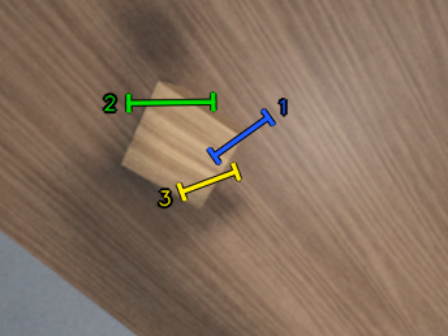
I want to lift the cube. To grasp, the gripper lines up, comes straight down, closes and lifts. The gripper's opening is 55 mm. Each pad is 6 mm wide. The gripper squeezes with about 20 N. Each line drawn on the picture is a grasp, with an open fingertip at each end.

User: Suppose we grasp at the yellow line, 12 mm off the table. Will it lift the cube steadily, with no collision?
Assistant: No.
